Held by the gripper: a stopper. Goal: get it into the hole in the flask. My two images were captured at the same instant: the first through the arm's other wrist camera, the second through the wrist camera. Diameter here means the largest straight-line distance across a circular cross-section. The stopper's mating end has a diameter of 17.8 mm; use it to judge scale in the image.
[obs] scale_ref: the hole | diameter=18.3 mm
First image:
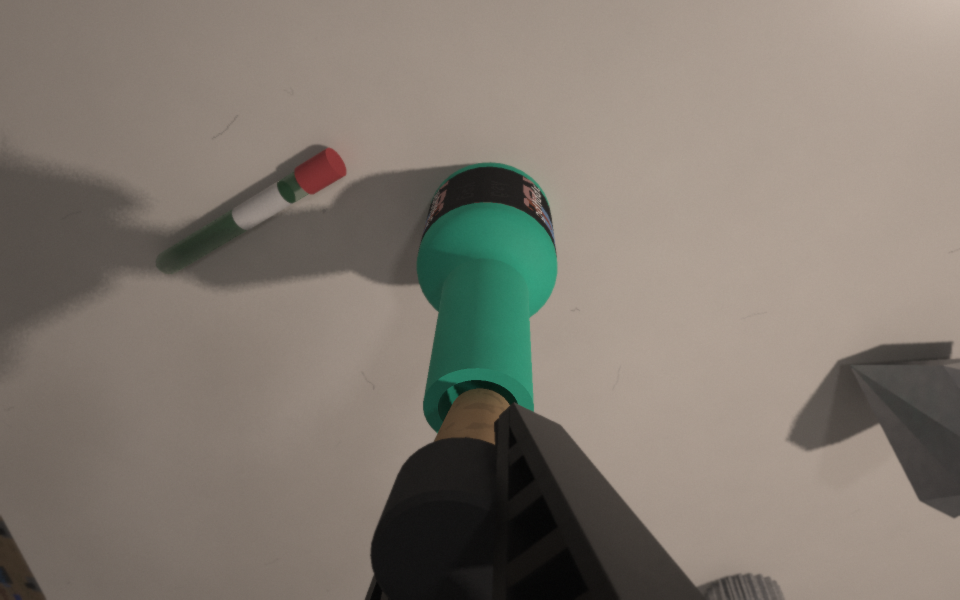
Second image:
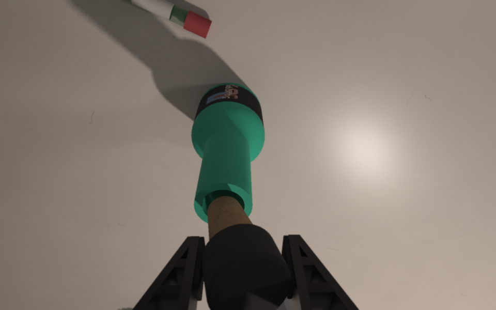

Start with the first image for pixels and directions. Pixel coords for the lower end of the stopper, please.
x=481, y=417
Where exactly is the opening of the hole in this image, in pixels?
x=478, y=410
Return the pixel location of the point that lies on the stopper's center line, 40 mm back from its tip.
x=457, y=541
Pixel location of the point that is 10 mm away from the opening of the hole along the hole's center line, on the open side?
x=476, y=444
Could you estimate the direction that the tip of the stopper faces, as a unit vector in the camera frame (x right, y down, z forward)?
[0.10, -0.29, 0.95]
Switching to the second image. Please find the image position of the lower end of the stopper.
x=224, y=211
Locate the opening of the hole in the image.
x=223, y=206
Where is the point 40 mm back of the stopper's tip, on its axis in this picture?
x=246, y=278
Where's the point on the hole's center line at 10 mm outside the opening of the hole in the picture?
x=222, y=223
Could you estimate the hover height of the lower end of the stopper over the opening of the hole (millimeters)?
2 mm
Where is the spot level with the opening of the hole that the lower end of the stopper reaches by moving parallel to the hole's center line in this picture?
x=224, y=207
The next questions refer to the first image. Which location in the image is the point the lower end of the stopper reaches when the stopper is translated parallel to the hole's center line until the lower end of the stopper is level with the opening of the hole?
x=481, y=410
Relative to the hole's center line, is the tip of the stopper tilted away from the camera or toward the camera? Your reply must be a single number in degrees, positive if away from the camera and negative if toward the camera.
17.8
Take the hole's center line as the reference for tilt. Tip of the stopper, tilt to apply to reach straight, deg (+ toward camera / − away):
17.8°
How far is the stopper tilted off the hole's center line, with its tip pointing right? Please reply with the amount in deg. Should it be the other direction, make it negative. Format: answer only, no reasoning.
3.9
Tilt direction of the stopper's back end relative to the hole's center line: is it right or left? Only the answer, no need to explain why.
Left
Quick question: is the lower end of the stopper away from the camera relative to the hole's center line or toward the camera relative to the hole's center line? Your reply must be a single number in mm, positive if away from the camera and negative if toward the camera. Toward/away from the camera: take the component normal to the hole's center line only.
0
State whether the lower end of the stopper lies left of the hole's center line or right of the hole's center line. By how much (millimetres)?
Right, 1 mm
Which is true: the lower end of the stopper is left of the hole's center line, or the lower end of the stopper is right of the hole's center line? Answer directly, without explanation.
Right
